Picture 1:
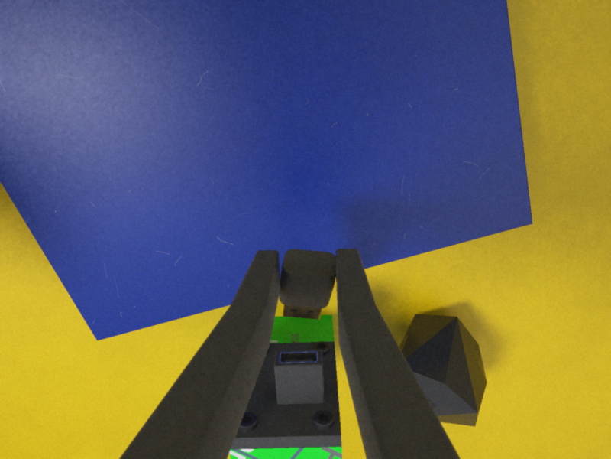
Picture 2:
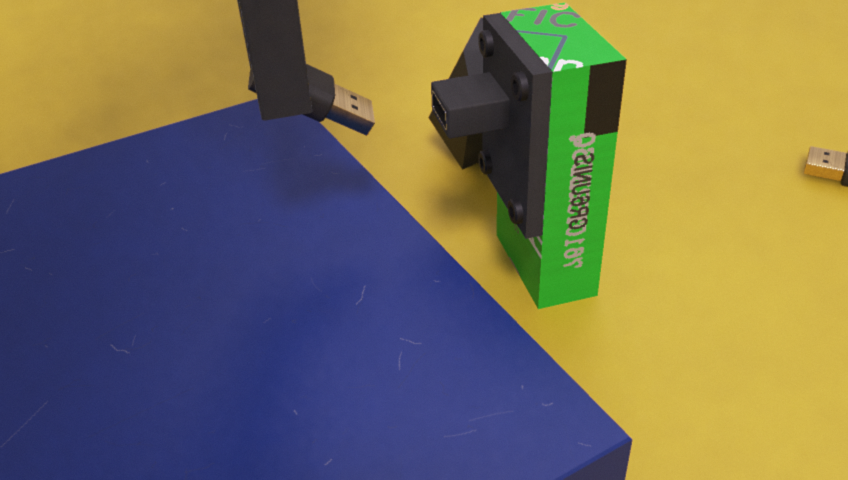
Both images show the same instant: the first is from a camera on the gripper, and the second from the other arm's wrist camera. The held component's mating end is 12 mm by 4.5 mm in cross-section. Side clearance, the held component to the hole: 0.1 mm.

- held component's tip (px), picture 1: [301, 311]
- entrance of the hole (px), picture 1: [298, 357]
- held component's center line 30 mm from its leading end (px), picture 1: [309, 265]
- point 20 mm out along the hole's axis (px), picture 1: [295, 306]
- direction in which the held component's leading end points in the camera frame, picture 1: [-0.10, 0.55, 0.83]
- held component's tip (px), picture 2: [369, 118]
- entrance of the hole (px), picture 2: [439, 109]
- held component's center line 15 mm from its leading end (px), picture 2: [317, 94]
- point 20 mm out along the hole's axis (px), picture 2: [364, 122]
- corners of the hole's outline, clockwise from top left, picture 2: [432, 91], [445, 112], [446, 129], [433, 106]
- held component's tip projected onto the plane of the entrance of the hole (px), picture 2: [437, 106]
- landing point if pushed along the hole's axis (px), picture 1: [303, 357]

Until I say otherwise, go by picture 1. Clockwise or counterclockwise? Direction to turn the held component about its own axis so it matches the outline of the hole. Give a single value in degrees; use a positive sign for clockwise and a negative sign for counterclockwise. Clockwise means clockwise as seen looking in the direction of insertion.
-2

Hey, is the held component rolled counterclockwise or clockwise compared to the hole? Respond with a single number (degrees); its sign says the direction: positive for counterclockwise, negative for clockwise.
-2

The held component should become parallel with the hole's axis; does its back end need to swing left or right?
left

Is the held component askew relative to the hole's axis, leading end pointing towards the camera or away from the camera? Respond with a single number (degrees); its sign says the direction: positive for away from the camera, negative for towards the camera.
+33

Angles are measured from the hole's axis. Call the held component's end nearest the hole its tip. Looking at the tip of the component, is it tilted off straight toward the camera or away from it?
Away

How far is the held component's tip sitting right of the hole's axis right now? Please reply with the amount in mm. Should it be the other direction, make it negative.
+2

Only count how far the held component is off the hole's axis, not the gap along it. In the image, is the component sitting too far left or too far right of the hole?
Right
